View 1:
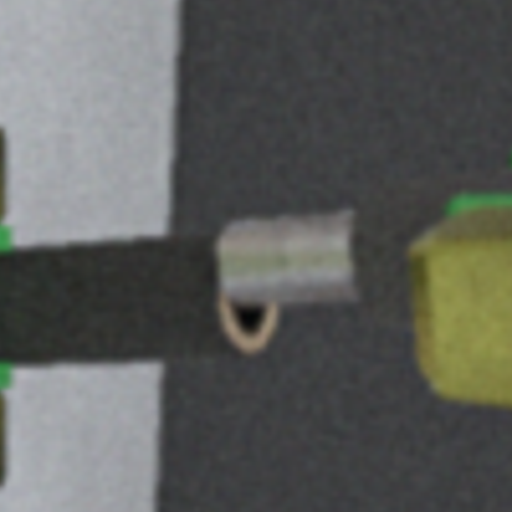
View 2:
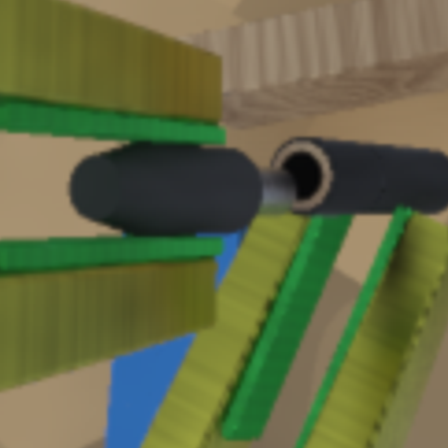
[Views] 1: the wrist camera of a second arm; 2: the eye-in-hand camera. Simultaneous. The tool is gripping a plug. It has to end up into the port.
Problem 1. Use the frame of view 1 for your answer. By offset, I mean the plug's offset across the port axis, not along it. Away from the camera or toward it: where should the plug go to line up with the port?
Away from it
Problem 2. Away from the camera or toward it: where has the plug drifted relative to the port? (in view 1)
Toward it
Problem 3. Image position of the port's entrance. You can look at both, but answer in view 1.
[248, 294]
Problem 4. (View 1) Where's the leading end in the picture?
[229, 264]
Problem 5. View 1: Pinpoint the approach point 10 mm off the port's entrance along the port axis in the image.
[384, 286]
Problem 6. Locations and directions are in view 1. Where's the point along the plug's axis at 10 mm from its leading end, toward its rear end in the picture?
[366, 255]
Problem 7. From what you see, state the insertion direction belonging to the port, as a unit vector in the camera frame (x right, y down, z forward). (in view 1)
[-0.84, 0.05, 0.53]
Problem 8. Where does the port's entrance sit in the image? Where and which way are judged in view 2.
[300, 176]
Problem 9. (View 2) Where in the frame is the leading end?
[278, 192]
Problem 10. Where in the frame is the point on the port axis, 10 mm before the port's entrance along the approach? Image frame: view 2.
[254, 173]
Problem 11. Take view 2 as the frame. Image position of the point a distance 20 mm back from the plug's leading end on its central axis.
[176, 189]
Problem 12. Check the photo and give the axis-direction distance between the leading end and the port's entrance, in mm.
0
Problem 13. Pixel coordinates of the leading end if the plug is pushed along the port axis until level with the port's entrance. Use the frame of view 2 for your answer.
[279, 192]
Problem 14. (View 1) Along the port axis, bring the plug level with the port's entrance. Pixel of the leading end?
[227, 264]
